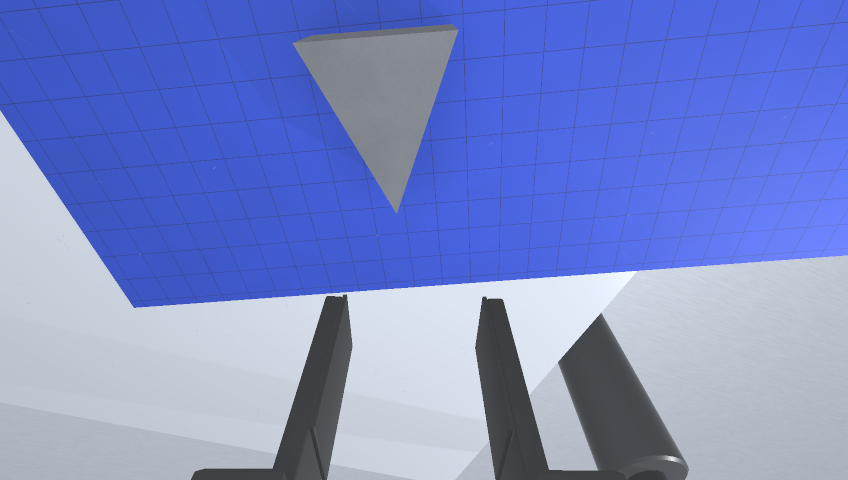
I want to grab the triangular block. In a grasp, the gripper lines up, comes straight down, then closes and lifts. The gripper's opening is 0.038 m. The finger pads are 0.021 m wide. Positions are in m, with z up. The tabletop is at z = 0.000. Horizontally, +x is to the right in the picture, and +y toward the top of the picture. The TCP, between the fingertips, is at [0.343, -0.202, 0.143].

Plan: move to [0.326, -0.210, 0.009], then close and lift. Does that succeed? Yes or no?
Yes
